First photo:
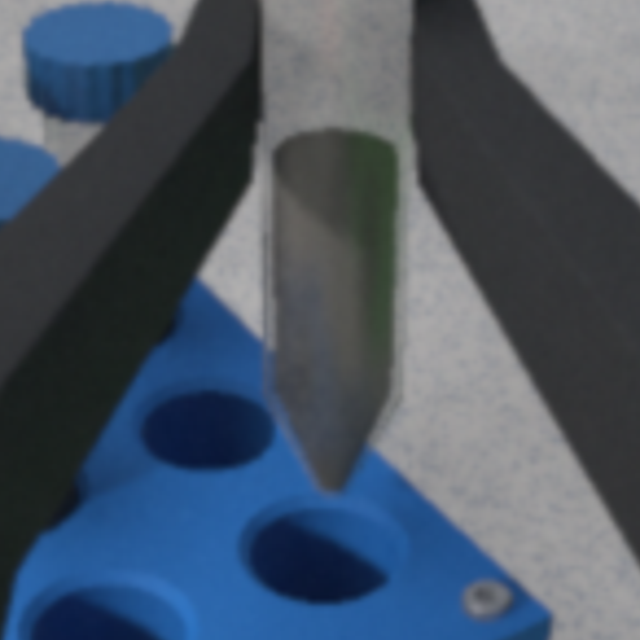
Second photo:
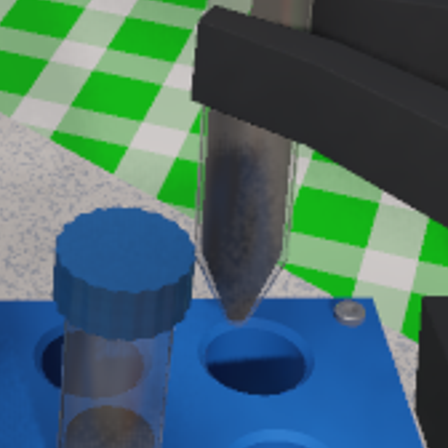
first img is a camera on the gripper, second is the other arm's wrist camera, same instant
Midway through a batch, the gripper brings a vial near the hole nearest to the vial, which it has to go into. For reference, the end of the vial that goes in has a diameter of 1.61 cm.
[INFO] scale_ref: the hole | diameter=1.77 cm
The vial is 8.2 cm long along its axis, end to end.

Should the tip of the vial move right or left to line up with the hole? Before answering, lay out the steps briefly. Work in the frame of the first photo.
Tip at (332, 488), hole at (323, 546)
Gap along the axis ≈ 5.3 mm
Pushed straight in, it lands at (331, 520)
Its miss has a component of 8.0 px right
Scale that way ≈ 8.36 px/mm
Offset = 8.0 / 8.36 = 1.0 mm
So: left
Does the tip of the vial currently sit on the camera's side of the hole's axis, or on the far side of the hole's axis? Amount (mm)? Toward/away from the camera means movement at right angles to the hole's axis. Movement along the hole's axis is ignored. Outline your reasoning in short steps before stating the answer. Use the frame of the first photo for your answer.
The first photo: tip at (332, 488), hole at (323, 546)
The second photo: tip at (236, 319), hole at (256, 355)
Let g be the gap along the axis, d the offset away from the first photo's camera, and s the offset to the right in the first photo
s ≈ 1.0 mm
In the first photo it looks 7.2 mm out along the axis: 0.74 g + 0.67 d = 7.2
In the second photo it looks -4.3 mm across the axis (right is positive): -0.95 d + 0.31 s = -4.3
Solving: g = 5.3 mm, d = 4.9 mm
So: far side, 4.9 mm
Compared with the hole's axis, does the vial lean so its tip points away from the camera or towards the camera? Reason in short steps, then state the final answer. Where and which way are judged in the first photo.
If it were straight, the vial would be seen about 50° from end-on
It's seen about 52° from end-on
Its top leans 52 - 50 = 2° away from the camera, so its tip points towards the camera
So: towards
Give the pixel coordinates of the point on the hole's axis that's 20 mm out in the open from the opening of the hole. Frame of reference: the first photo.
(324, 417)
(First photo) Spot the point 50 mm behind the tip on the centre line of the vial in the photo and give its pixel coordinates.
(335, 114)
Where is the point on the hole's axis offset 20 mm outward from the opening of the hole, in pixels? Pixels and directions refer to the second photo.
(269, 264)
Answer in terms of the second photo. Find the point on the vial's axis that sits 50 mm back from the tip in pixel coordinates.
(254, 69)
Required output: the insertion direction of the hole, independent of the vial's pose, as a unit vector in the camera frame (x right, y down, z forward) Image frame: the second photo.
[-0.08, 0.84, 0.54]
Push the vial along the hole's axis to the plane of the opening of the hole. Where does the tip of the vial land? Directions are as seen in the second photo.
(232, 342)
